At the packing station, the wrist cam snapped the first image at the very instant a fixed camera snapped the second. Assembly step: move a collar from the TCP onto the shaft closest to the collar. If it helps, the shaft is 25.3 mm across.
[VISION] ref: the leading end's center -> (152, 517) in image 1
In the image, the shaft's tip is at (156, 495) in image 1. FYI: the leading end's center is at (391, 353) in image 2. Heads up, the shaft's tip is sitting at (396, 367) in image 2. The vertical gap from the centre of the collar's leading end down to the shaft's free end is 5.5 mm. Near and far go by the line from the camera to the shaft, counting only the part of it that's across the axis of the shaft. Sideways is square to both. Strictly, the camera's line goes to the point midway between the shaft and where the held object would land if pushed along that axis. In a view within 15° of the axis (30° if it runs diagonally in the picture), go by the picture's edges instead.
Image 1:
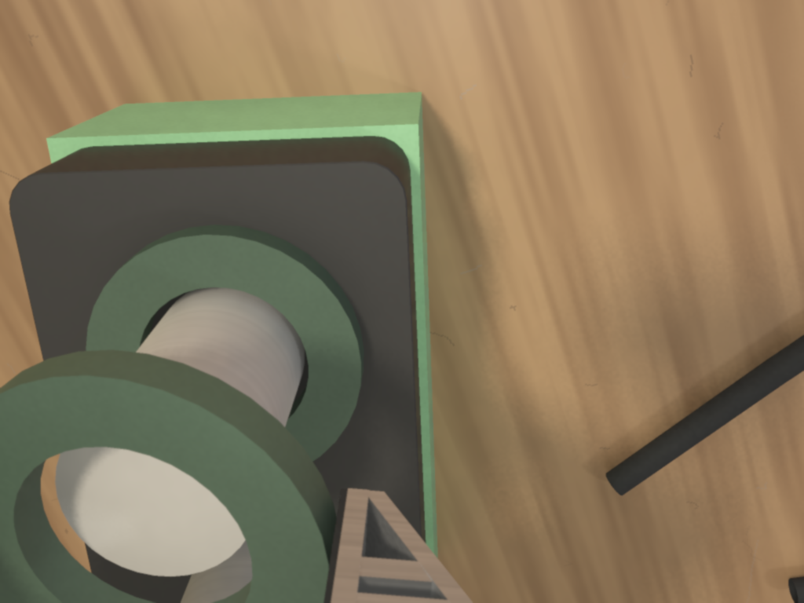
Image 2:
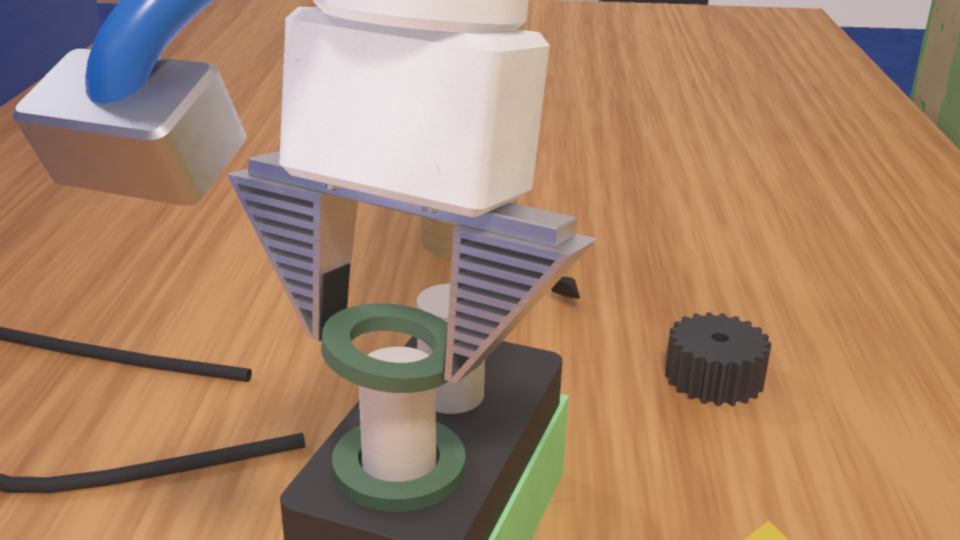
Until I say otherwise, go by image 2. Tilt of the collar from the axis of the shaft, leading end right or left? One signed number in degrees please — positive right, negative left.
-8

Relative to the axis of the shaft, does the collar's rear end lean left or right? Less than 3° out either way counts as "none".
right

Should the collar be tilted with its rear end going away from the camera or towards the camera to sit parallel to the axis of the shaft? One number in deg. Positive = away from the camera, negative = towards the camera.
0
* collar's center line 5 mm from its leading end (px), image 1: (134, 546)
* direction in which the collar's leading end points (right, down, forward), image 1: [0.16, -0.43, 0.89]
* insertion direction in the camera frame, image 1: [0.04, -0.37, 0.93]
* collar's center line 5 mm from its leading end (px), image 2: (393, 340)
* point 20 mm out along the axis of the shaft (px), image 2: (395, 314)
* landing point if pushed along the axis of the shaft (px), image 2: (391, 367)
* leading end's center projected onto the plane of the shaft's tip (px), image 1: (166, 490)
